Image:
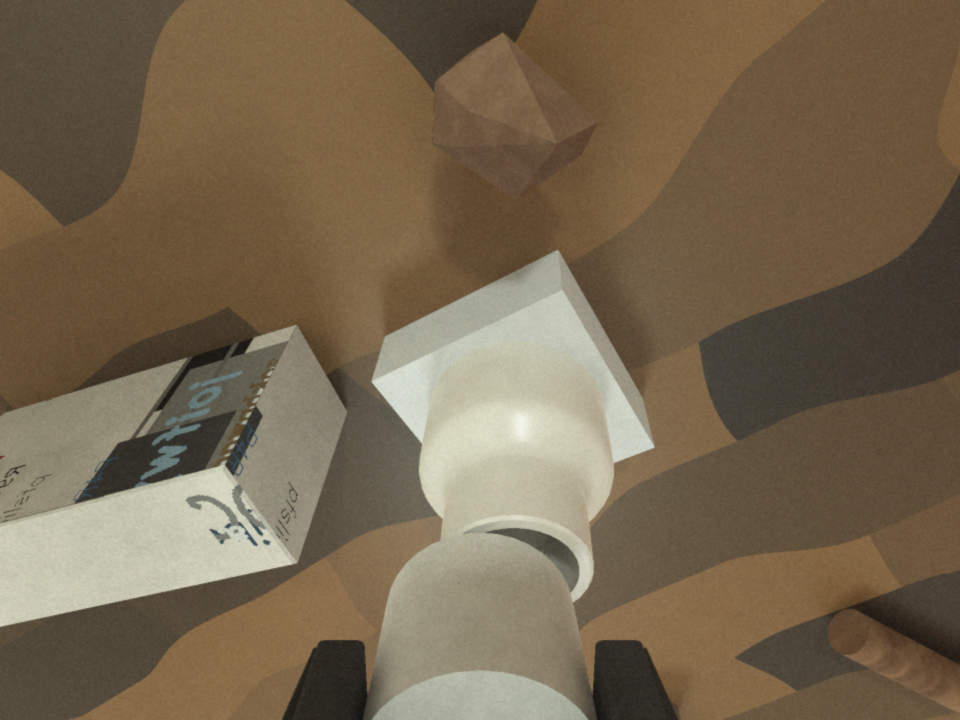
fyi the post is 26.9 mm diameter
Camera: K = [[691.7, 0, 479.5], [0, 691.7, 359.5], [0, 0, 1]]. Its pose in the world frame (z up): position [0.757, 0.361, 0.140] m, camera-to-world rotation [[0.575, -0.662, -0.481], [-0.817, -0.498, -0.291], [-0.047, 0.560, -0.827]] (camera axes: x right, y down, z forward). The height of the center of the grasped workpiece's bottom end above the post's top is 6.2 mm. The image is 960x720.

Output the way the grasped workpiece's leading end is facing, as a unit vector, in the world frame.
[-0.27, -0.14, -0.95]
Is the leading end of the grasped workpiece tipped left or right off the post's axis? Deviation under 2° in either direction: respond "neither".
Left
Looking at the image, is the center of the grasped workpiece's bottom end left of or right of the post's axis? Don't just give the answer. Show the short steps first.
Leading end at x=479, y=614, post at x=515, y=572
Gap along the axis ≈ 6.2 mm
Pushed straight on, it lands at x=481, y=584
Its miss has a component of 33.2 px left
Scale that way ≈ 5.76 px/mm
Offset = 33.2 / 5.76 = 5.8 mm
Answer: Left
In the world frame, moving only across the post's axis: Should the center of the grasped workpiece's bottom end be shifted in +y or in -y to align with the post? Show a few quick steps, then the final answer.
Move right ≈ 5.8 mm, along [0.57, -0.82, 0.00]
Move away from the camera ≈ -3.6 mm, along [-0.82, -0.57, 0.00]
y: 5.8 × -0.82 + -3.6 × -0.57 = -2.7 mm
Answer: -y
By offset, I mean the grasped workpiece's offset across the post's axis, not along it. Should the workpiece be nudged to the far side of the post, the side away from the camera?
No
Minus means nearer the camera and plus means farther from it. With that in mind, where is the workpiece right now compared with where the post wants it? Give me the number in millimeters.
+3.6 mm
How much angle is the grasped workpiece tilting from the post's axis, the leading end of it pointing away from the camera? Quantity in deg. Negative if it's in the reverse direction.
18
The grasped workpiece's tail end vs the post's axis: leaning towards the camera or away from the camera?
Towards
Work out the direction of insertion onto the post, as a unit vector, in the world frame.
[0.00, 0.00, -1.00]
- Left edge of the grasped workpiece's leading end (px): x=386, y=613
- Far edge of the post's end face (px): x=512, y=618
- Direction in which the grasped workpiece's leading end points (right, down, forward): [0.00, -0.28, 0.96]
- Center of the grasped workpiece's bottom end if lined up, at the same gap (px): x=515, y=602
